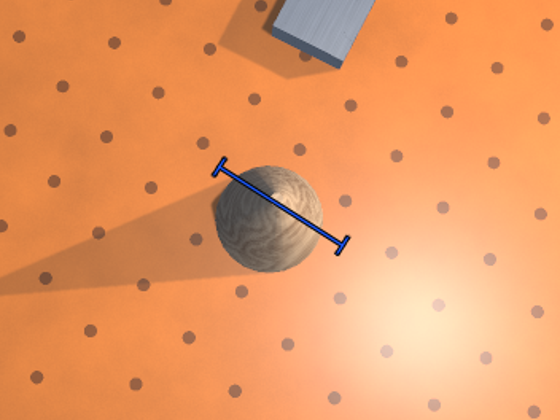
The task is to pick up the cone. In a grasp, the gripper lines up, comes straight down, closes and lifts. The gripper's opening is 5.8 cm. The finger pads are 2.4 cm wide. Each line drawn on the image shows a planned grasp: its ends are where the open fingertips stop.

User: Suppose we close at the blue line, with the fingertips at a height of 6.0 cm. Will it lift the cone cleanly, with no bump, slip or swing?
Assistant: Yes
